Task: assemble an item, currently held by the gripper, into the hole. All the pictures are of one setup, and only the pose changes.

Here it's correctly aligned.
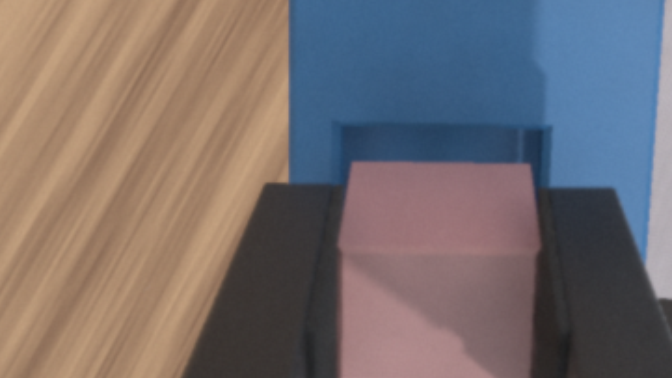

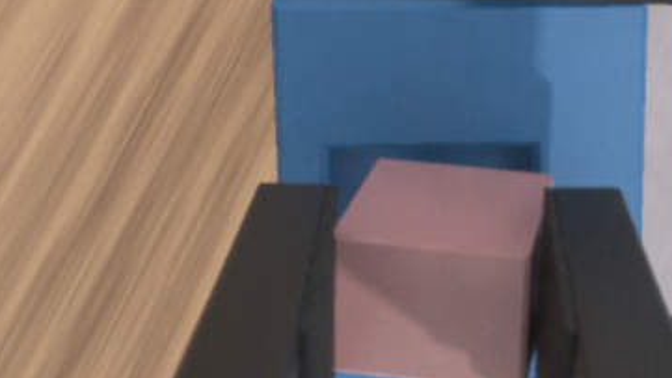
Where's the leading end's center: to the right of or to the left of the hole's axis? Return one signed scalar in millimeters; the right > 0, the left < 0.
+4.3
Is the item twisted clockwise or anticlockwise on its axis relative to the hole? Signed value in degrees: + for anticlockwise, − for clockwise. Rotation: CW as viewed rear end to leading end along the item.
-2
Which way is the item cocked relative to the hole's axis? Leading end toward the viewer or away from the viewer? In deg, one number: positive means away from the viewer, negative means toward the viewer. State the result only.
+1
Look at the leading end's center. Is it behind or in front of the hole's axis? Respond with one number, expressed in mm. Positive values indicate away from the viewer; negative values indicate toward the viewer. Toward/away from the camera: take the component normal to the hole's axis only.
-1.7
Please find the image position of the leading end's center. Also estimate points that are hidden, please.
[464, 227]
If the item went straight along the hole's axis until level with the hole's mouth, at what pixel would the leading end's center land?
[464, 213]

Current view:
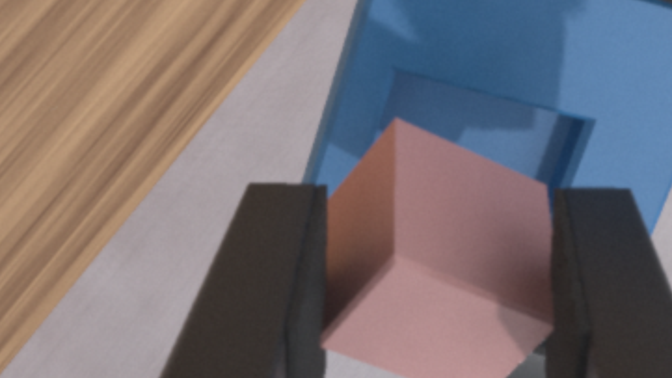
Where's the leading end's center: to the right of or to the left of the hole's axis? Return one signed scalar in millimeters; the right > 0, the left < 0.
-4.4
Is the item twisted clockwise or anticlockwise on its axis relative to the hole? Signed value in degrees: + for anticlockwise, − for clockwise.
-16
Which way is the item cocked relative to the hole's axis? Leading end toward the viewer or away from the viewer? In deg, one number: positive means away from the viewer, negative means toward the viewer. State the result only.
-13
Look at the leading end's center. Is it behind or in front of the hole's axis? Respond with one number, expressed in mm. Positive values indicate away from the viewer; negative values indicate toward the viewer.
-2.6
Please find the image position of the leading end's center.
[435, 191]
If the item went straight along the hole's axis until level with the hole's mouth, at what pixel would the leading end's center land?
[435, 151]

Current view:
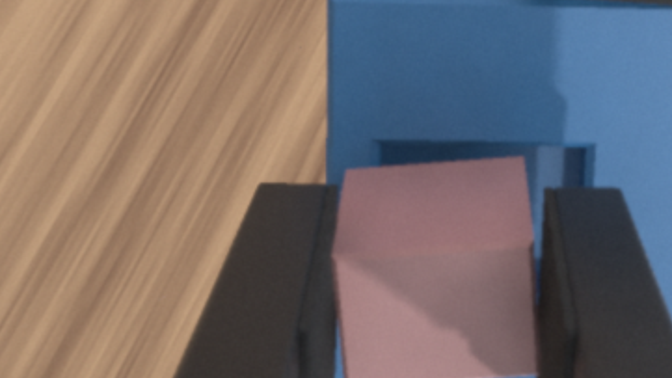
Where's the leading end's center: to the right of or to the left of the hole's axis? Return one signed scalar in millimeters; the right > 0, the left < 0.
-5.2
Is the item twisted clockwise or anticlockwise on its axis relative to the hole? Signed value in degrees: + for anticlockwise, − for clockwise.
+6
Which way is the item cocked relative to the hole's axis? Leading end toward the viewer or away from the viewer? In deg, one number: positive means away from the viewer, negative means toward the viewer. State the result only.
0
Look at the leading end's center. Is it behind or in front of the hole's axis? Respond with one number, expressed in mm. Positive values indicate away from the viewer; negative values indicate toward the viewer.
-0.6
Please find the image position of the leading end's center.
[439, 222]
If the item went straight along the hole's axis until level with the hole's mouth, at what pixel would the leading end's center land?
[439, 221]

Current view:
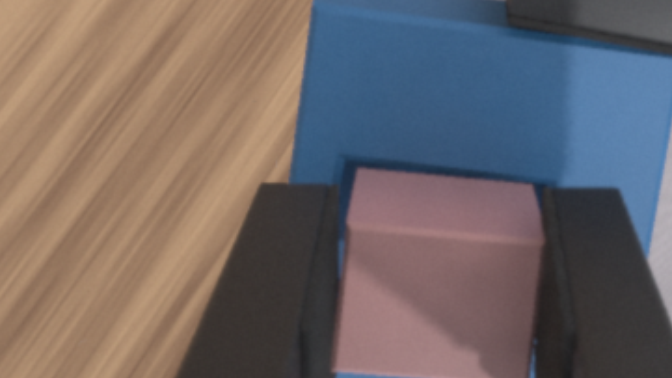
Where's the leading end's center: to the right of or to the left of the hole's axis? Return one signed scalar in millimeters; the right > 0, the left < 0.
+0.4
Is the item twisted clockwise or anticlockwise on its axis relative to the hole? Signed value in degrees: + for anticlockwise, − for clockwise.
+2
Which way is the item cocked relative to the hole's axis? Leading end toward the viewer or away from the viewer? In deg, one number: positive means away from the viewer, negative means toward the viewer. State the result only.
+5
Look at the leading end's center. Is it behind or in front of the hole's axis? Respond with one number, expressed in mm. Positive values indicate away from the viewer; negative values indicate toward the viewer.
-2.1
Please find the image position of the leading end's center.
[437, 239]
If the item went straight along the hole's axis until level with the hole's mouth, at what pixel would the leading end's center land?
[437, 236]

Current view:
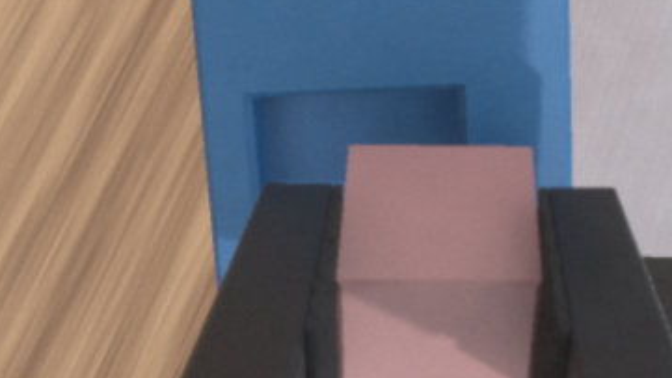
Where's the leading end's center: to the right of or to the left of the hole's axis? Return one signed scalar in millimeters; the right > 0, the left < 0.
+10.4
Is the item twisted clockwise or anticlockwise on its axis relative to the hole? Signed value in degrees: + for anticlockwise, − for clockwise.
-4
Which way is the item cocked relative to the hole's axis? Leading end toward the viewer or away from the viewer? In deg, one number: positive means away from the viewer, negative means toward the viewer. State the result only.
-18
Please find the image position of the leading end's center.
[439, 192]
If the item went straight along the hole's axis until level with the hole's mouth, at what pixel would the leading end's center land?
[439, 173]

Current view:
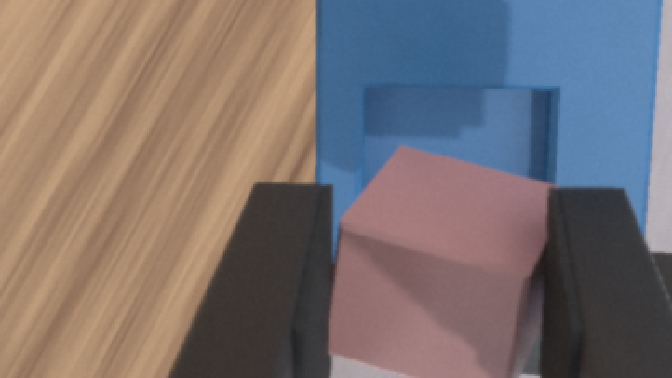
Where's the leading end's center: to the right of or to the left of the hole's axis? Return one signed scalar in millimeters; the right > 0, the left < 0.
+2.3
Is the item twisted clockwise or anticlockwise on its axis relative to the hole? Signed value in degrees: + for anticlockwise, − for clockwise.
-7
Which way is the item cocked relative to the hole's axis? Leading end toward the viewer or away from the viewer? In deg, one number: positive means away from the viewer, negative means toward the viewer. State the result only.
+1
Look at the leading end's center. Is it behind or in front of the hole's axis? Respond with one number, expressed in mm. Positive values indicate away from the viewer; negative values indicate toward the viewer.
+0.2
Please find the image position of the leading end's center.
[476, 224]
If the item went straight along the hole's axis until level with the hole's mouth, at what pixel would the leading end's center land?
[472, 162]

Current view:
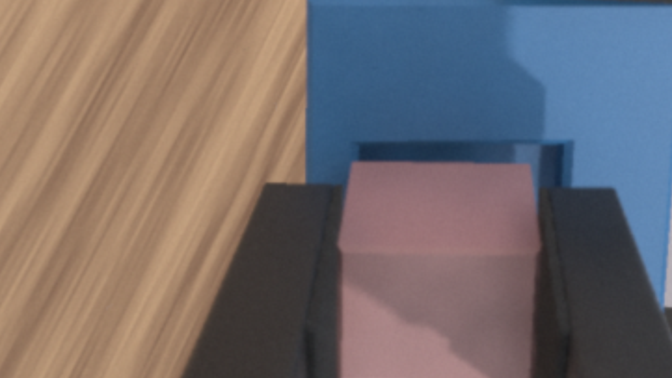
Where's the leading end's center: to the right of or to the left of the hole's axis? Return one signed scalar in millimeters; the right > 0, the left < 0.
-2.6
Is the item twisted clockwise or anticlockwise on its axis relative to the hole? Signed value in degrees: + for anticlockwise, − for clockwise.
0
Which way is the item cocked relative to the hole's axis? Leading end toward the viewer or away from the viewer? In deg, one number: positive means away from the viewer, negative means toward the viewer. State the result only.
+1
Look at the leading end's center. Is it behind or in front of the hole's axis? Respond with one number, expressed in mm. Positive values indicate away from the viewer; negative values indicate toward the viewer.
-1.3
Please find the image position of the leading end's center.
[439, 222]
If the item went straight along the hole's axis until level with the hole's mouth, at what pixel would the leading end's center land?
[439, 217]
